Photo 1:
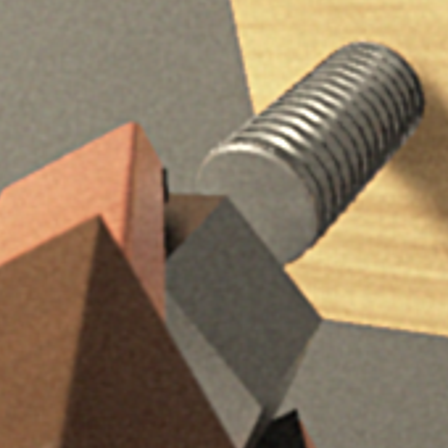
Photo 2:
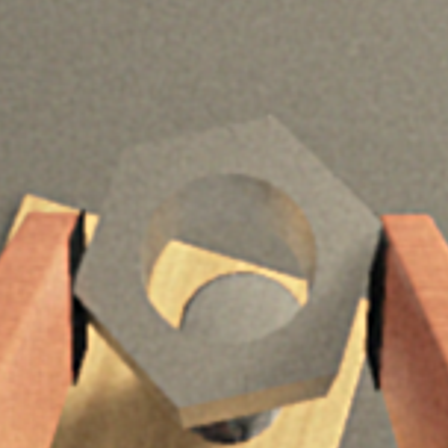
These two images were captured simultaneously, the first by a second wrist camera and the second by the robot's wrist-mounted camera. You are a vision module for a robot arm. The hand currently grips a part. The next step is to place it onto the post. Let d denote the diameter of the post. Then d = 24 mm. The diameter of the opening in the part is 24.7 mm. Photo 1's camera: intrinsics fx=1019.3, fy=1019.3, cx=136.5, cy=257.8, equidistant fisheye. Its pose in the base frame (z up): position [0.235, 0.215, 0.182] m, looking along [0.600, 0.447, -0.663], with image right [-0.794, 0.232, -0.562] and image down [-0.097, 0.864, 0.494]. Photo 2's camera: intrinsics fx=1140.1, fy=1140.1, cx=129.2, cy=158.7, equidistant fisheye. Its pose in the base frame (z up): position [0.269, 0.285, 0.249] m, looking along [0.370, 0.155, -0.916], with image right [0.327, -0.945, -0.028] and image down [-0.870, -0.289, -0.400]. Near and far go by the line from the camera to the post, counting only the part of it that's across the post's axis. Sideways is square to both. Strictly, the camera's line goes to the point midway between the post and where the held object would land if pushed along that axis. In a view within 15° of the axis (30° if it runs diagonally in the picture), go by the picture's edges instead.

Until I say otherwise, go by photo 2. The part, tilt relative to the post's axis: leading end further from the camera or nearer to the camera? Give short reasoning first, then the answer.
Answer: Leading end at (228, 294)
20 mm back along its center line: (228, 257)
If it were straight, that would be at (235, 252)
The difference has a component of 6.3 px nearer to the camera
At about 6.81 px/mm, that's 6.3 / 6.81 = 0.9 mm
Its tail end leans asin(0.9 / 20) = 3° that way, so its leading end points further from the camera
Final answer: Further
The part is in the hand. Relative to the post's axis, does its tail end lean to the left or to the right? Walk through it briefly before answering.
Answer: Leading end at (228, 294)
20 mm back along its center line: (228, 257)
If it were straight, that would be at (235, 252)
The difference has a component of 5.7 px to the left
At about 7.19 px/mm, that's 5.7 / 7.19 = 0.8 mm
Its tail end leans asin(0.8 / 20) = 2° that way, so its leading end points to the right
Final answer: Left
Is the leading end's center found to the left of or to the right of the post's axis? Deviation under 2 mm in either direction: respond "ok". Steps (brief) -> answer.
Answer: Leading end at (228, 294), post at (244, 332)
Gap along the axis ≈ 23.0 mm
Pushed straight on, it lands at (221, 332)
Its miss has a component of 23.3 px to the left
Scale that way ≈ 5.72 px/mm
Offset = 23.3 / 5.72 = 4.1 mm
Final answer: Left
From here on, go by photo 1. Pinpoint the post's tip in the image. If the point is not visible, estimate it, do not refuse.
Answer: (252, 208)
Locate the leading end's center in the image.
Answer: (190, 302)
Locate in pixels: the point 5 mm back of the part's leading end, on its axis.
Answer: (174, 321)
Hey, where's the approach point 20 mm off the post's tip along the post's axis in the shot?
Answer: (189, 269)
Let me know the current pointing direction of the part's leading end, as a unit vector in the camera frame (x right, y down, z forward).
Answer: [0.51, -0.53, 0.68]
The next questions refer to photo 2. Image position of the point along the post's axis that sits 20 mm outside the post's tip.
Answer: (253, 300)
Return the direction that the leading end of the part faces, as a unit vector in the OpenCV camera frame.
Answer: [0.08, 0.37, 0.93]
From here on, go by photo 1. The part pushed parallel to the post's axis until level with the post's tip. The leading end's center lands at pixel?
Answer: (263, 230)
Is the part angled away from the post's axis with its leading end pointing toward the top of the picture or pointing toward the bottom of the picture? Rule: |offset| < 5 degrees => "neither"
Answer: neither
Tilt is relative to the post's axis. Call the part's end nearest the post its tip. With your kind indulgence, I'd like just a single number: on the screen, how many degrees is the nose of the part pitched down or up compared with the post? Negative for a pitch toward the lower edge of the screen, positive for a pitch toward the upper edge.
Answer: +3°
